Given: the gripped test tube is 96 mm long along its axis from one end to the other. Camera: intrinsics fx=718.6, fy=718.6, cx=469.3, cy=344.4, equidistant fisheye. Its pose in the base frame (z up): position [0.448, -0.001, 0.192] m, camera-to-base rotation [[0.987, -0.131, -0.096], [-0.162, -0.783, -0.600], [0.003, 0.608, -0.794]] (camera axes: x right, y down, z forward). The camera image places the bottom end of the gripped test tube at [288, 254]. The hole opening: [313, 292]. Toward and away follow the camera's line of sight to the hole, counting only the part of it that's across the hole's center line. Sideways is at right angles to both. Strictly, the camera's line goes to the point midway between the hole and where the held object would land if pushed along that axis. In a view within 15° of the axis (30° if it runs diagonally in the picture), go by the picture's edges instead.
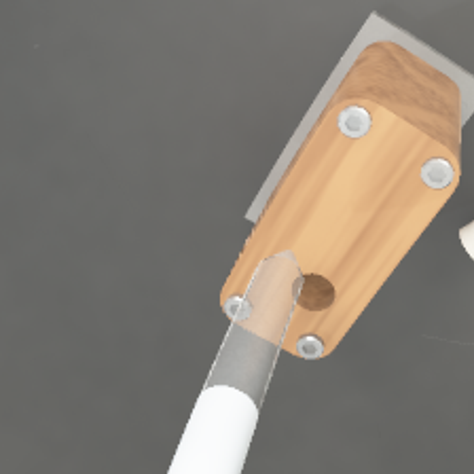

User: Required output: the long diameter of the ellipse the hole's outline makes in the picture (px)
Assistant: 45
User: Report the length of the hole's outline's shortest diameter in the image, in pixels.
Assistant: 37
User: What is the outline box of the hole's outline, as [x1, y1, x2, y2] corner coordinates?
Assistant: [291, 273, 335, 311]
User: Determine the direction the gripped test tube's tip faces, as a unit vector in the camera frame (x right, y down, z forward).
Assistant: [0.01, -0.61, 0.79]
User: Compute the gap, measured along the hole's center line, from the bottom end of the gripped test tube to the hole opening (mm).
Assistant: 9.9
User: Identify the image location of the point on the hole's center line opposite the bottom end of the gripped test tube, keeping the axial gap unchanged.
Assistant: [305, 317]
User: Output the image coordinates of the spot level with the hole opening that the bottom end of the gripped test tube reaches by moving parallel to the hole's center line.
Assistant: [297, 231]
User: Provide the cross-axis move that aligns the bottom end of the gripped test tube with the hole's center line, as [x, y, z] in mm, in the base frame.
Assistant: [-1.1, -16.1, 0.0]
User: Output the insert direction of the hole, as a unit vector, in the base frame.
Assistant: [0.00, 0.00, -1.00]
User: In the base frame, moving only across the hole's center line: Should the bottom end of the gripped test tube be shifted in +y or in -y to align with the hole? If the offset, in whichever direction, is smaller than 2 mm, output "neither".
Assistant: -y
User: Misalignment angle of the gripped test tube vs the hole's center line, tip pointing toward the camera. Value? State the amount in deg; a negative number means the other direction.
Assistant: 1
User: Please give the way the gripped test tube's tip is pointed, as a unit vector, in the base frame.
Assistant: [0.01, 0.00, -1.00]
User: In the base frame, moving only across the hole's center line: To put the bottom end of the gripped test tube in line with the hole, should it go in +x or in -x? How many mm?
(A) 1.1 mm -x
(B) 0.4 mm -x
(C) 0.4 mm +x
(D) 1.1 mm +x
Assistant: A
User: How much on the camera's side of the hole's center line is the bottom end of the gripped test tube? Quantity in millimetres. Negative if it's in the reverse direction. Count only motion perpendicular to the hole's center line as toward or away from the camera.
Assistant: 14.1
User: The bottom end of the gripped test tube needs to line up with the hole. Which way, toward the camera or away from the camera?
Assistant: Away
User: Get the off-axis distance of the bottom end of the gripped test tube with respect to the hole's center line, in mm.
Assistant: 16.2
